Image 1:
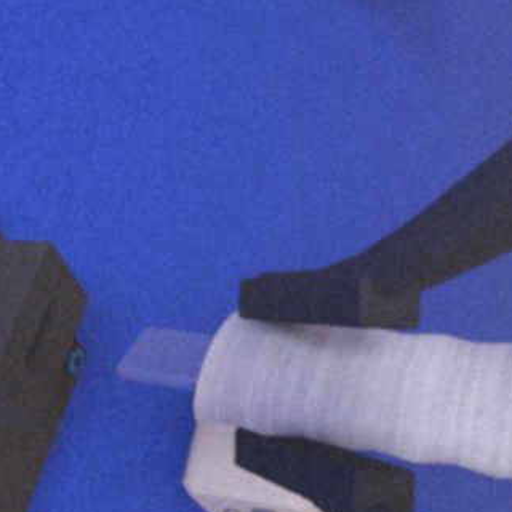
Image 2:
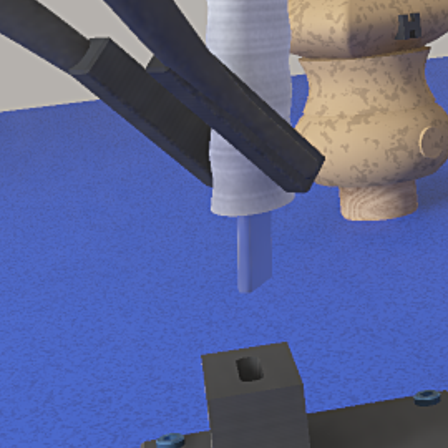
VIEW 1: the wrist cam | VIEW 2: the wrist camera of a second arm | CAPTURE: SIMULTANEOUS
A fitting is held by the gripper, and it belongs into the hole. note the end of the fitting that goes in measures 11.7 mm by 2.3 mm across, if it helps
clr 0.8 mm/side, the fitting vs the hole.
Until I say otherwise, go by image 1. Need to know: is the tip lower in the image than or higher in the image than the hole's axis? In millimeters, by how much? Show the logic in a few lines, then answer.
Tip at (133, 351), hole at (44, 335)
Gap along the axis ≈ 14.3 mm
Pushed straight in, it lands at (51, 344)
Its miss has a component of 8.9 px down in the image
Scale that way ≈ 6.53 px/mm
Offset = 8.9 / 6.53 = 1.4 mm
Final answer: 1.4 mm lower
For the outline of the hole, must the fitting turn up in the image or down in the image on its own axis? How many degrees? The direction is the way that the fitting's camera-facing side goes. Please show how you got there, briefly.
Across its tip, its midline runs from (132, 345) to (134, 357)
Matched to the hole, that would run from (131, 347) to (135, 355)
So it's rolled about 25° up in the image
Final answer: 25° down
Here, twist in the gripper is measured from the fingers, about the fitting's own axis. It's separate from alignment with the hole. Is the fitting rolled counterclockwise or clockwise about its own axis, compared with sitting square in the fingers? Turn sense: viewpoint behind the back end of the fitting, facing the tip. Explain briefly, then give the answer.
Across its tip, its midline runs from (132, 345) to (134, 357)
Square in the fingers, that would run from (133, 344) to (132, 359)
So it's rolled about 31° counterclockwise
Final answer: counterclockwise
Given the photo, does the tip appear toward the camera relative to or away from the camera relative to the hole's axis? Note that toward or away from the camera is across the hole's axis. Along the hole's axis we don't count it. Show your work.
Image 1: tip at (133, 351), hole at (44, 335)
Image 2: tip at (255, 284), hole at (249, 368)
Let g be the gap along the axis, d the offset away from image 1's camera, and s the offset downward in image 1
s ≈ 1.4 mm
In image 1 it looks 13.2 mm out along the axis: 0.84 g + 0.55 d = 13.2
In image 2 it looks 2.6 mm across the axis (right is positive): 0.84 d + 0.55 s = 2.6
Solving: g = 14.3 mm, d = 2.2 mm
Final answer: away
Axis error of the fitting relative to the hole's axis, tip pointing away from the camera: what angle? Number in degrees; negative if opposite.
-3
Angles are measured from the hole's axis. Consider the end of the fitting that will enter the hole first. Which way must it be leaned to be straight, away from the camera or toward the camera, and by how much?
Away from the camera, 3°
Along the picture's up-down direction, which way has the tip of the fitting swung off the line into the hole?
Upward
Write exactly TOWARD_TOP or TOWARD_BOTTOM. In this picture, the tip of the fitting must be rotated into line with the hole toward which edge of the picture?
TOWARD_BOTTOM
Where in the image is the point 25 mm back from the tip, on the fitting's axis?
(300, 376)
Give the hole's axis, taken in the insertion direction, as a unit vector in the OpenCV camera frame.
[-0.87, -0.05, 0.49]
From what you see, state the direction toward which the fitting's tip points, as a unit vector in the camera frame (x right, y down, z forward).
[-0.89, -0.11, 0.44]
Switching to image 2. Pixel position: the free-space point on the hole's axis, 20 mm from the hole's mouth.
(236, 253)
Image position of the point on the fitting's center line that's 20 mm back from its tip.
(252, 166)
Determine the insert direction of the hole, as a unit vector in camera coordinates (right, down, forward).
[0.08, 0.99, 0.14]
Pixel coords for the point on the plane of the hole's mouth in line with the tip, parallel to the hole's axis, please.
(265, 366)
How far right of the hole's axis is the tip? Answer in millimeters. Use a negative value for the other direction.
2.6
